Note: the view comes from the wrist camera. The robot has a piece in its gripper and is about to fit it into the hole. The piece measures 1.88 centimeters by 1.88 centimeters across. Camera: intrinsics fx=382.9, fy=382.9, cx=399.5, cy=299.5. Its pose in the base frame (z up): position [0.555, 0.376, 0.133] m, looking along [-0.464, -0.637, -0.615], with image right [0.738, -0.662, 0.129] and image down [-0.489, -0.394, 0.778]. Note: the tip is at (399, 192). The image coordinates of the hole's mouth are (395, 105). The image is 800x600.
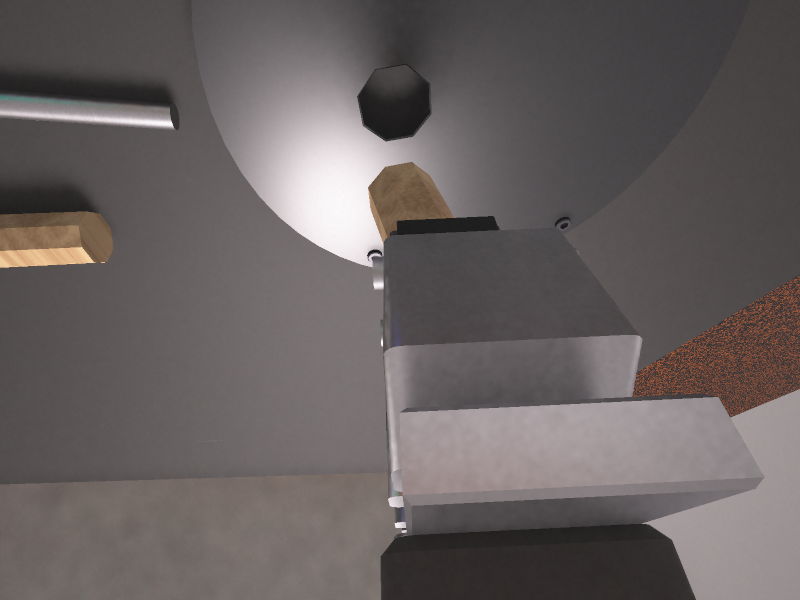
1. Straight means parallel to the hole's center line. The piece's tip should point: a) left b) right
b
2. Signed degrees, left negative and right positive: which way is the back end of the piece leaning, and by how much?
+8°
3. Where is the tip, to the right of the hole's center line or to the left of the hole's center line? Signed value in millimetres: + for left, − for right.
4.8
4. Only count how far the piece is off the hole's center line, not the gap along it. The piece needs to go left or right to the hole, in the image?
Right
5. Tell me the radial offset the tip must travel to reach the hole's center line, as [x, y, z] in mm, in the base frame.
[11.0, 9.5, 0.0]
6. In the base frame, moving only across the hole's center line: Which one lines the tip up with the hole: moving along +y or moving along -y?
+y
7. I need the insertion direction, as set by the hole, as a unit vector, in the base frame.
[0.00, 0.00, -1.00]
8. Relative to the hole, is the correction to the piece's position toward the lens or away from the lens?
Toward the lens
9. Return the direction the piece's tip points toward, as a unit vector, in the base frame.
[-0.12, 0.08, -0.99]
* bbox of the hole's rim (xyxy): [359, 66, 429, 139]
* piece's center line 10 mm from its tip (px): (409, 212)
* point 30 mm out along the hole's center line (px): (409, 158)
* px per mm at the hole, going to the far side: 3.2
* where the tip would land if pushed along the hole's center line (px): (390, 149)
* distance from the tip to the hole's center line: 14.6 mm
